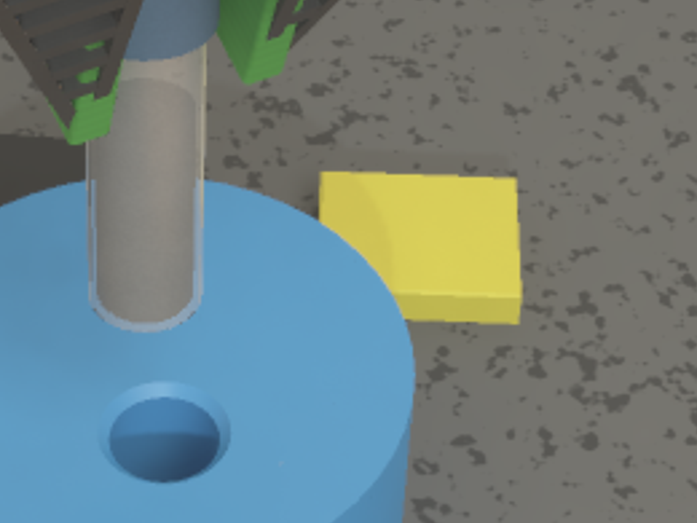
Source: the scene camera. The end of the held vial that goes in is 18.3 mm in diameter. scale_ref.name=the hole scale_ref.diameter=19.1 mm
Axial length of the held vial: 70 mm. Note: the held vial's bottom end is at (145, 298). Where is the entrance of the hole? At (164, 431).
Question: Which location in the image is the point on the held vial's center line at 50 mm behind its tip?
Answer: (145, 46)

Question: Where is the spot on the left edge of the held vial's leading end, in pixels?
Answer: (94, 299)

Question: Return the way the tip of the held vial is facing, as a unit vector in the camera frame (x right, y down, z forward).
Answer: [0.00, 0.77, 0.64]

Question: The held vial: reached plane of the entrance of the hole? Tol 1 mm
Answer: no

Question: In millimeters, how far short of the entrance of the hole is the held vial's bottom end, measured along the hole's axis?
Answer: 34 mm

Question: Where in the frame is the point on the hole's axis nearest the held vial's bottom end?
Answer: (161, 295)

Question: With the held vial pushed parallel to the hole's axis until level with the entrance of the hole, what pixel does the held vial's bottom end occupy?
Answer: (148, 434)

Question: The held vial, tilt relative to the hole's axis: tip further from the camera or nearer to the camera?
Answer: nearer

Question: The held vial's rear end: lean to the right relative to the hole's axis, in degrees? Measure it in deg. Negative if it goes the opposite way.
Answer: 1

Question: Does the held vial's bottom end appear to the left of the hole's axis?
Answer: yes
